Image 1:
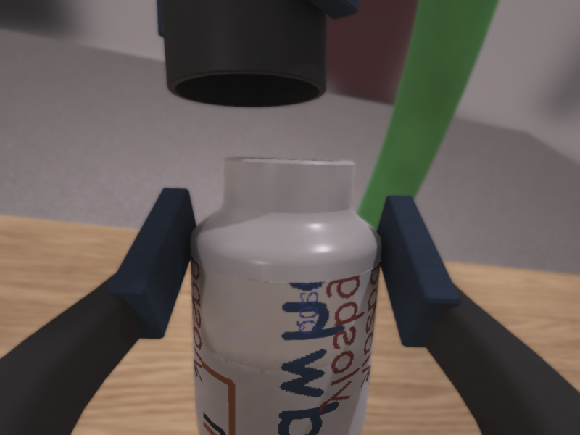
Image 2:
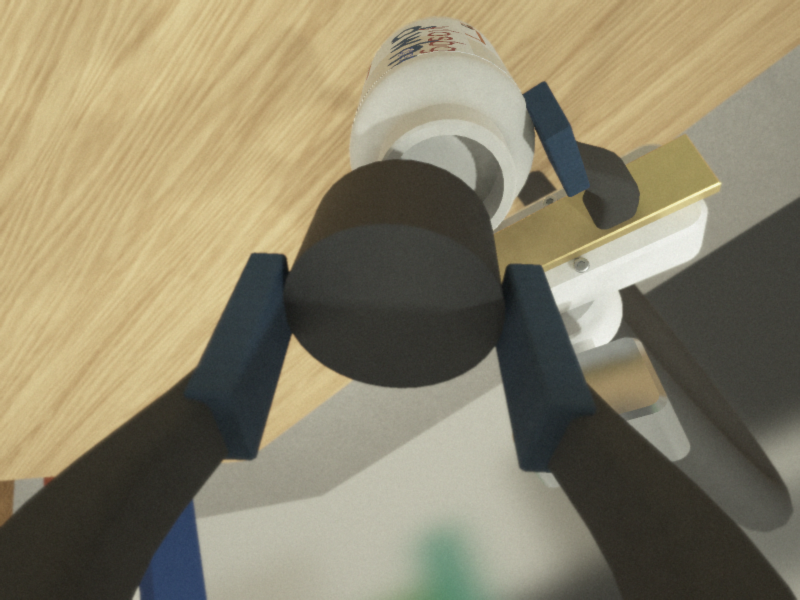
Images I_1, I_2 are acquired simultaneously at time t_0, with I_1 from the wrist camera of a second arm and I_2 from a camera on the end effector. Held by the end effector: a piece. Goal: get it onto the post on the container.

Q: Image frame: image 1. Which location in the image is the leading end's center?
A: x=249, y=93
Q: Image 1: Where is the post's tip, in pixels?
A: x=288, y=159
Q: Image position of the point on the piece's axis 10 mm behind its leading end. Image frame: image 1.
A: x=247, y=46
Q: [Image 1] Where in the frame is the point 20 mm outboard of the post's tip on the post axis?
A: x=291, y=66
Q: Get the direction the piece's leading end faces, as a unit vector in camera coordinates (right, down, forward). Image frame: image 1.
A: [0.01, 0.99, 0.17]
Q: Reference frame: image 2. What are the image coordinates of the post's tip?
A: x=445, y=192
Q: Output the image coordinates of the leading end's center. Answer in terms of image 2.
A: x=401, y=245
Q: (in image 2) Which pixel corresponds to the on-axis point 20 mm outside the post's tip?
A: x=451, y=245
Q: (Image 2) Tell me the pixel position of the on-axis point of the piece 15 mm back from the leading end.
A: x=395, y=294
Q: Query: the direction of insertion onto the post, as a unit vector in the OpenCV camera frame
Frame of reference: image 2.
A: [0.02, -0.67, 0.75]
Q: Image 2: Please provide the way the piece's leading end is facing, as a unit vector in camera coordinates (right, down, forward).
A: [0.08, -0.66, 0.75]
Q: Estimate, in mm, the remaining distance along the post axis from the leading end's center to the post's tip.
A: 14.4 mm
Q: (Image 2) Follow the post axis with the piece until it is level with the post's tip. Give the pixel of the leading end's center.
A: x=402, y=208
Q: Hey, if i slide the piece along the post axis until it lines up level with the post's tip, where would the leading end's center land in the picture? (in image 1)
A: x=248, y=157
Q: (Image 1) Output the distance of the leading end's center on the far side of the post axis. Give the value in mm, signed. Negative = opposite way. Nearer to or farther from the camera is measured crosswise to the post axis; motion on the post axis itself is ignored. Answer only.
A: 2.6
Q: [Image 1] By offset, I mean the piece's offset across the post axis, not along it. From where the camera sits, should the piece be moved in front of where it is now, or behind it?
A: in front
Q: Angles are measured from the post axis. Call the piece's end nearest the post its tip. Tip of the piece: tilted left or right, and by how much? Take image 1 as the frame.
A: Right by 2°
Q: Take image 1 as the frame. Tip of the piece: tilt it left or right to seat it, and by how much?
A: Left by 2°
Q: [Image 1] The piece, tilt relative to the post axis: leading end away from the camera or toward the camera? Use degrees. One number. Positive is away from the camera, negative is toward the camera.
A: -2
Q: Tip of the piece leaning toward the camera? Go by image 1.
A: Yes
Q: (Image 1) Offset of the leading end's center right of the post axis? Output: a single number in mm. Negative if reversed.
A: -9.5
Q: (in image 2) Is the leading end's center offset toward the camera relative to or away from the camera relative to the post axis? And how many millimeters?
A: 3.2 mm away
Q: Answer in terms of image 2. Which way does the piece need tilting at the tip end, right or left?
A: Left
